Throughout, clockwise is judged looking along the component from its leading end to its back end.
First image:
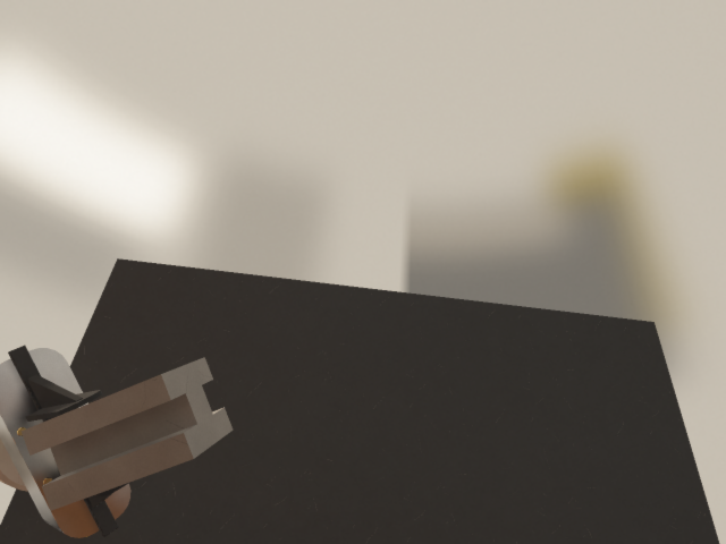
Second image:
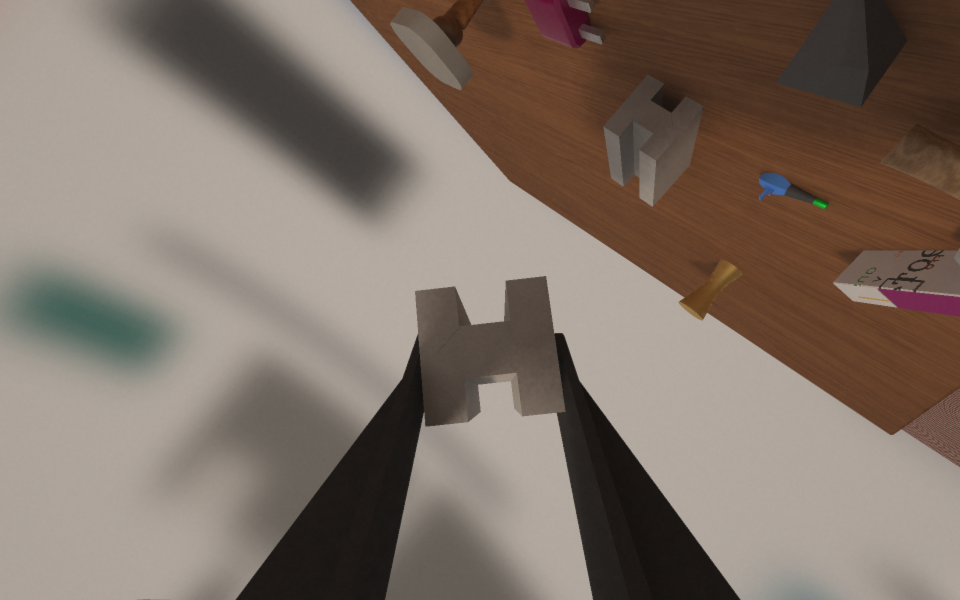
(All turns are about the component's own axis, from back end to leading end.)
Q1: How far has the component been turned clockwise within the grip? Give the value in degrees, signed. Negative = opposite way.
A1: 6.7
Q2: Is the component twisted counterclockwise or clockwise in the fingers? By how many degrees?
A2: 6.7° clockwise
